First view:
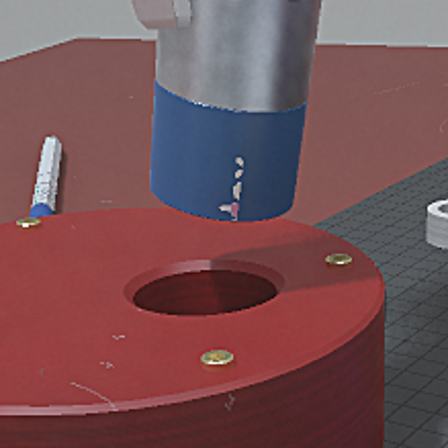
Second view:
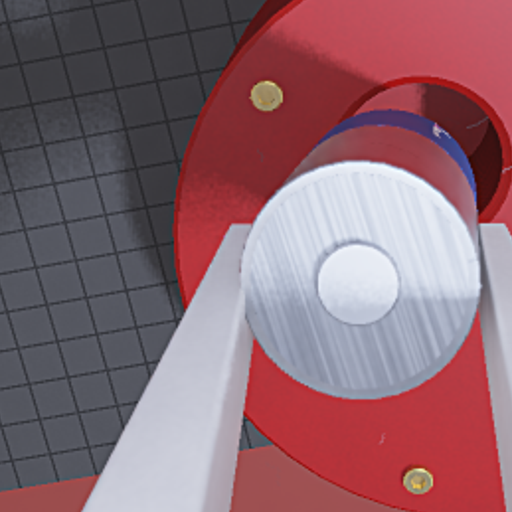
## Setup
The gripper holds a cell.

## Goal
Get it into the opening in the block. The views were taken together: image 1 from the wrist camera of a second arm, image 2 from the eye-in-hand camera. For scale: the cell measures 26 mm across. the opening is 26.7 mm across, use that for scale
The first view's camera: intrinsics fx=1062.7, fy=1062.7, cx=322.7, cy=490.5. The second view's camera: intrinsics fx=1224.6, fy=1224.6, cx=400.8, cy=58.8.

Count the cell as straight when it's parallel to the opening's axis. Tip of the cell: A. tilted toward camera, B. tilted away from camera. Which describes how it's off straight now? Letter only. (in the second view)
B
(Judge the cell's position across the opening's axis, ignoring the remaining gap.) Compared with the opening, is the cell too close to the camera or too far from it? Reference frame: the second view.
Too close
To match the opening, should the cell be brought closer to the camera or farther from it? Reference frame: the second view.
Farther
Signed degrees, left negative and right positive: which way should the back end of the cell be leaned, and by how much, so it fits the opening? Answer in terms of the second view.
+3°
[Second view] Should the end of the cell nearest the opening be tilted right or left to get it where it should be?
left
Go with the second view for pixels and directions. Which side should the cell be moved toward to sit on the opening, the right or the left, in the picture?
right
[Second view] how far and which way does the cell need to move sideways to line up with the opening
5.0 mm right
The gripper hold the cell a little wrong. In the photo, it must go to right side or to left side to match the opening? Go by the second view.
Right side
